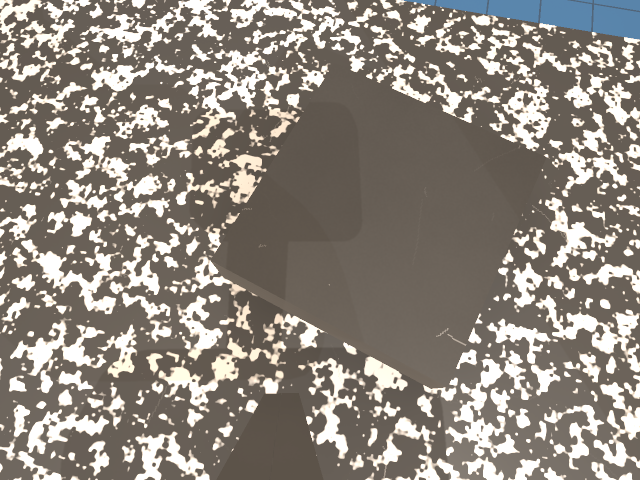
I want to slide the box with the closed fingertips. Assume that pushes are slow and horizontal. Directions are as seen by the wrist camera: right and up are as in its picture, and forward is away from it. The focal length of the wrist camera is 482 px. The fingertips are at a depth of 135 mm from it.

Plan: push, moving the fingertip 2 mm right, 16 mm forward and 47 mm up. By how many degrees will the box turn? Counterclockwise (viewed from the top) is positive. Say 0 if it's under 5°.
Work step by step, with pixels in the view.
The push goes from [282, 403] to [293, 235].
In the view, it goes mostly up.
The center of mass is at [380, 218]. Projected to the push's height, it's at [382, 212].
The push's line passes left of the center of mass.
Pushing up, left of the center of mass, turns it clockwise.
Answer: -20

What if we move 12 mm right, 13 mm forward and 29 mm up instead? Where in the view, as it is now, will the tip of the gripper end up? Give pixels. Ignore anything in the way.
[324, 293]

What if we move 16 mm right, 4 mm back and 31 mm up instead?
[340, 295]

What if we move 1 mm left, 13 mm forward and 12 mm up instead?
[282, 349]

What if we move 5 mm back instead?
[280, 409]

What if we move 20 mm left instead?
[209, 403]
